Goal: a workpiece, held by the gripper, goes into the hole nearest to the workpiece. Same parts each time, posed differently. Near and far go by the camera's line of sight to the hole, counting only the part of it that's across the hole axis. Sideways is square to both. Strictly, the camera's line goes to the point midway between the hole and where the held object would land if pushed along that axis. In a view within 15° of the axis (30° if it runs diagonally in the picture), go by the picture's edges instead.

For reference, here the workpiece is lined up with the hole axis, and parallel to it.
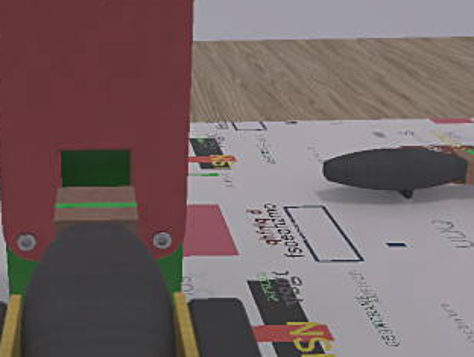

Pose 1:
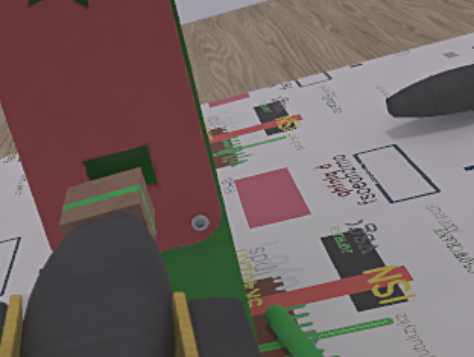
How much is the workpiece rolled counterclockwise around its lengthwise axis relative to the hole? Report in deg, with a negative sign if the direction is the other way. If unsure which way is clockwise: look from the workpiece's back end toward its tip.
2.2
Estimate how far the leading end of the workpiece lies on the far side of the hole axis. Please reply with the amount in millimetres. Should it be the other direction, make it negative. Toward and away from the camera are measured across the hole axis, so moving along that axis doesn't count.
-5.6
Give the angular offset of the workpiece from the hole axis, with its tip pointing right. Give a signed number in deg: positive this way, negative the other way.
0.3
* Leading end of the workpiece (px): [111, 197]
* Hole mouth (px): [120, 175]
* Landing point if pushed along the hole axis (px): [115, 151]

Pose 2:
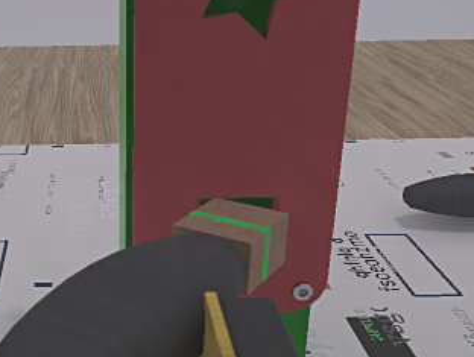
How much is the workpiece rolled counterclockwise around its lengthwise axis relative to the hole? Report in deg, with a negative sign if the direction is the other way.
0.0
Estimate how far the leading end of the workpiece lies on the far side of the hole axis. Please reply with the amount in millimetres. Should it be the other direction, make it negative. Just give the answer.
-4.9
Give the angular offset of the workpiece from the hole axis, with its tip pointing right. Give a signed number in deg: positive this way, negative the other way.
30.6
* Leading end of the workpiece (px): [250, 228]
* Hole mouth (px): [236, 222]
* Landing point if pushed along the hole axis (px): [237, 199]
